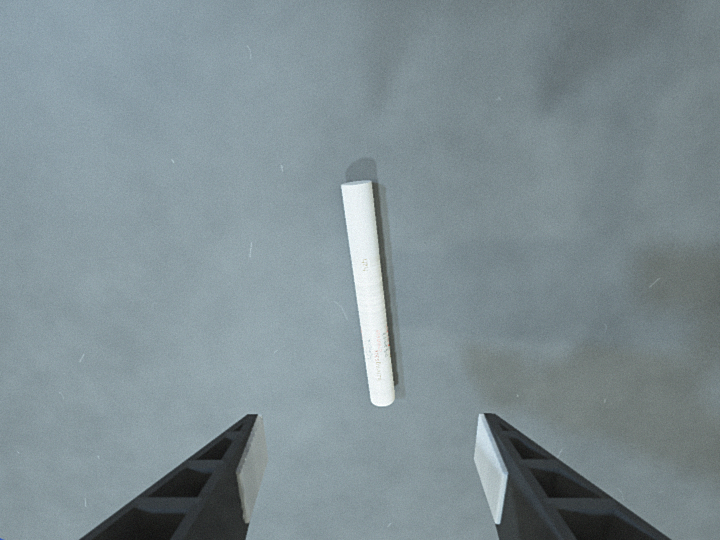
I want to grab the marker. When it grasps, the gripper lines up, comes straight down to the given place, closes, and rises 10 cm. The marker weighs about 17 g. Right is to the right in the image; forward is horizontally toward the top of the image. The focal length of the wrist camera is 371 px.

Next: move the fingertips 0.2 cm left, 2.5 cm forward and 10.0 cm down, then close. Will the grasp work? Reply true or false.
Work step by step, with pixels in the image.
Open fingertips: (305, 253) and (422, 251)
Their height above the table: 2.5 cm
Way in: clear.
Between the pads: nothing. They close 0.9 cm short of it.
Answer: false

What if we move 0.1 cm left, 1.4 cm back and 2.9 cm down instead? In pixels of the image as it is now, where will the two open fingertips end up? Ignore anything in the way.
(286, 408) and (448, 407)

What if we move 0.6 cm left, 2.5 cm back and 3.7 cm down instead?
(279, 415) and (429, 414)

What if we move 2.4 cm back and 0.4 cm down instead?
(275, 484) and (464, 485)

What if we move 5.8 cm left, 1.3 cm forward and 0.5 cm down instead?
(69, 388) and (274, 387)

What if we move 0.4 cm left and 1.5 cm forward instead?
(247, 393) and (468, 392)

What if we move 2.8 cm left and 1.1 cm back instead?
(175, 464) and (376, 464)

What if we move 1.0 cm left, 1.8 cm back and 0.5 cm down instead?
(244, 468) and (433, 468)
